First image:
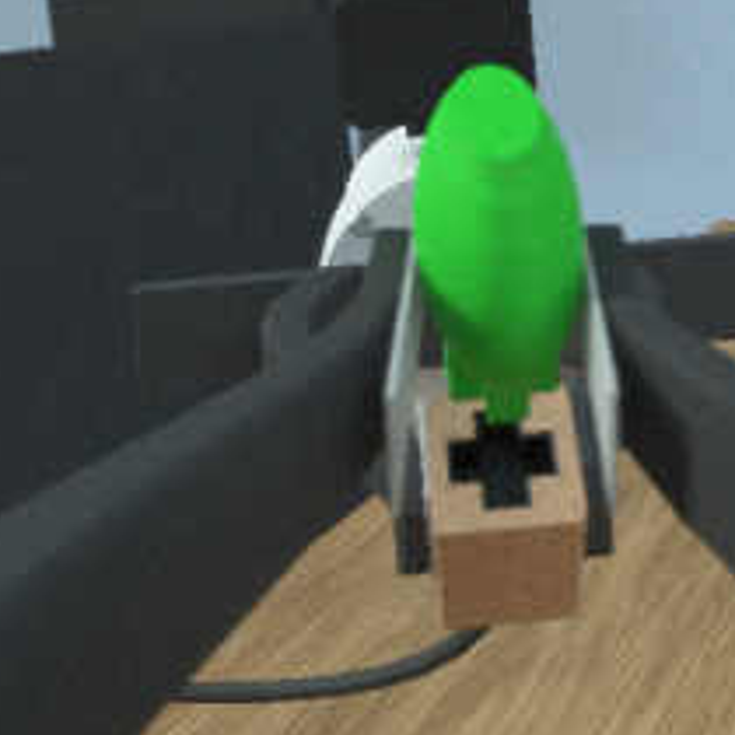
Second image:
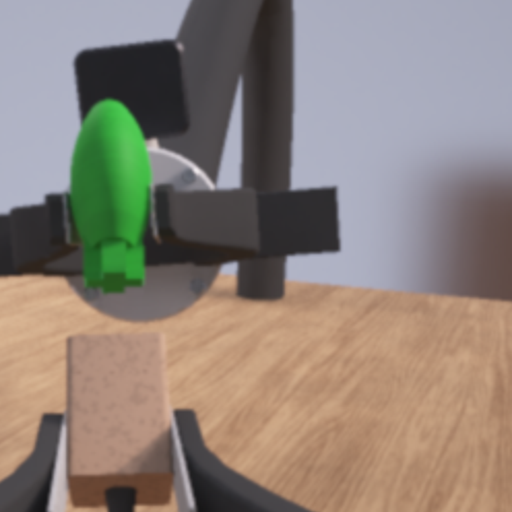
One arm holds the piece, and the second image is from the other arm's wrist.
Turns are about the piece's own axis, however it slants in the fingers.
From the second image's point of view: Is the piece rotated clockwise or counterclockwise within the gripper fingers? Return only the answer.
clockwise
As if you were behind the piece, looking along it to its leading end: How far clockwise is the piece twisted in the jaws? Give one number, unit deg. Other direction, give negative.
-7
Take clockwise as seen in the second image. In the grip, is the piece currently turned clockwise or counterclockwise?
clockwise
